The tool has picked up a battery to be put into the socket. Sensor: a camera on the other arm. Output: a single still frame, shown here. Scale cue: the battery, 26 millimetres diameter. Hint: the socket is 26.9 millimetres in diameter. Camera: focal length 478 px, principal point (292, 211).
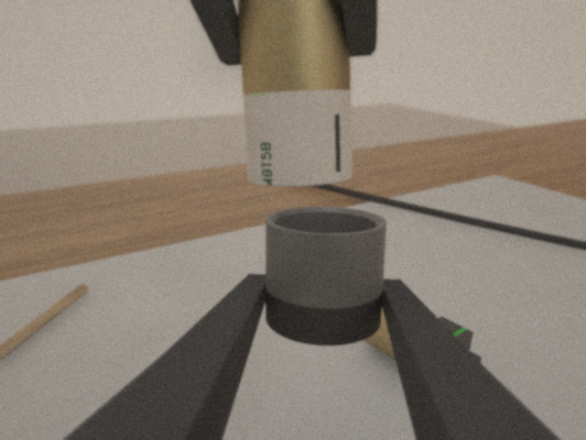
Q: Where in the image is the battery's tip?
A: (300, 179)
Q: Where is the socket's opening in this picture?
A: (325, 218)
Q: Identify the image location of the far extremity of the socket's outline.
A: (324, 208)
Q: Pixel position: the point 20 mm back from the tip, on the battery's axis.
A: (297, 97)
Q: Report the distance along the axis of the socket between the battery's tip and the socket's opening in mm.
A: 11 mm
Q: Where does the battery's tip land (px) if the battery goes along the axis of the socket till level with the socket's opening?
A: (299, 222)
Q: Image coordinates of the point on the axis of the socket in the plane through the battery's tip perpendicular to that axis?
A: (326, 177)
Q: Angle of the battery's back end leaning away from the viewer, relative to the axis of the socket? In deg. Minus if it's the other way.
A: 1
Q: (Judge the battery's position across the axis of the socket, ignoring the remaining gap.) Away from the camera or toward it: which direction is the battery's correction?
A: Away from the camera.
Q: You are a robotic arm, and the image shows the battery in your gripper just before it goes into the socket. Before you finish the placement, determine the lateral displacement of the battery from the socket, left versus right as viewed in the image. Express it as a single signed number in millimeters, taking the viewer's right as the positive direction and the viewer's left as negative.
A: -7 mm
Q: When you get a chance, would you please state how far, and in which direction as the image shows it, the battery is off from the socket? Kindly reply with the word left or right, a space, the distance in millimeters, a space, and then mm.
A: left 7 mm
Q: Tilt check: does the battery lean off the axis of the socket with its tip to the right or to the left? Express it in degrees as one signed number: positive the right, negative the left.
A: 3
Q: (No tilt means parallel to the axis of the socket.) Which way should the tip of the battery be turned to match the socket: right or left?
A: Left
